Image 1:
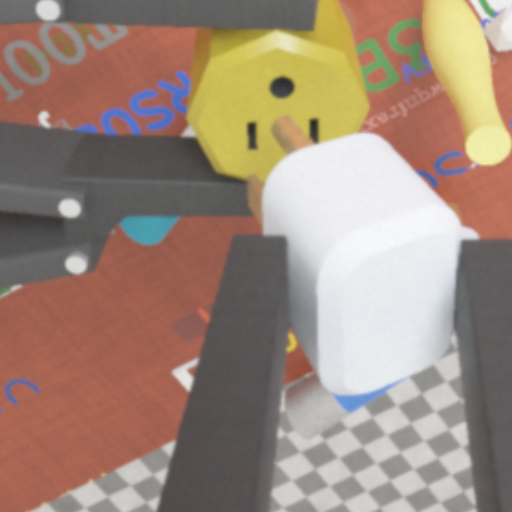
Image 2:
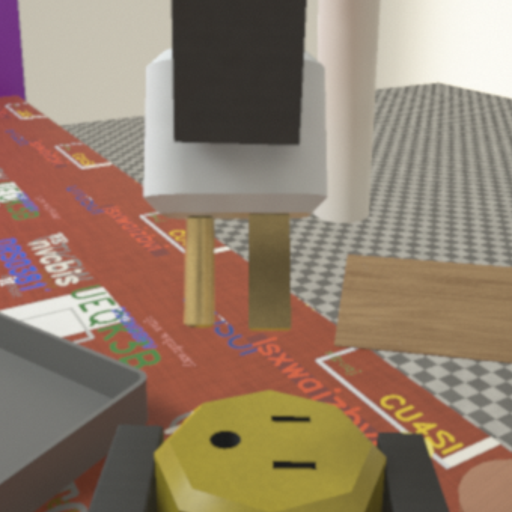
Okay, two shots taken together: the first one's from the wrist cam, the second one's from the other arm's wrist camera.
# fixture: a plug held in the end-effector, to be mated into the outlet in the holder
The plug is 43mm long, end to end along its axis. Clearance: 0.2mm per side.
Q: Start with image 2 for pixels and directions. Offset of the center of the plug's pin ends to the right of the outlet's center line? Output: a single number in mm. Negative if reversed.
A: -4

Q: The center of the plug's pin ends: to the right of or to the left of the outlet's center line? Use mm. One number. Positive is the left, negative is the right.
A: +4

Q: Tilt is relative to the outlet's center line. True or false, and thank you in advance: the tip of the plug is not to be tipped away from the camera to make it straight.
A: False

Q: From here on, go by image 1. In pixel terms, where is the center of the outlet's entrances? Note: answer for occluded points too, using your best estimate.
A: (282, 112)

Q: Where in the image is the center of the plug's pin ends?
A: (283, 154)

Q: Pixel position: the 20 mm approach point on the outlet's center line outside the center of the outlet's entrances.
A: (287, 173)

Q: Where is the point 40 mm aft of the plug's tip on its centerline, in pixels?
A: (390, 300)

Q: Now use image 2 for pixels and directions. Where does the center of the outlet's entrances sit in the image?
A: (261, 440)

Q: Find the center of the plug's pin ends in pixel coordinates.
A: (236, 326)

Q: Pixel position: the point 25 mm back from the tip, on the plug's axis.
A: (236, 168)

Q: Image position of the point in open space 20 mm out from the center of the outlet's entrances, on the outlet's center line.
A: (263, 326)

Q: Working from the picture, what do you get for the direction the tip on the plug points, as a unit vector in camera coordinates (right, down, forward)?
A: [0.00, 0.99, -0.15]

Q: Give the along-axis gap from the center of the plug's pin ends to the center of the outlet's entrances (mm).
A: 20 mm

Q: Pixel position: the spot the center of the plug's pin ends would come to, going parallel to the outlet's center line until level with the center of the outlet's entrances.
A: (235, 442)

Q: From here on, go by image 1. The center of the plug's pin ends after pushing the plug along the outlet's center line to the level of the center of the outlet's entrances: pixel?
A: (279, 94)

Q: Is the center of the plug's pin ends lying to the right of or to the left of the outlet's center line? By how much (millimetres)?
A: 0 mm

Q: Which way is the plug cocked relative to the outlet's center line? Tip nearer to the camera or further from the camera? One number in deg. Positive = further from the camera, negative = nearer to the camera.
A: +1
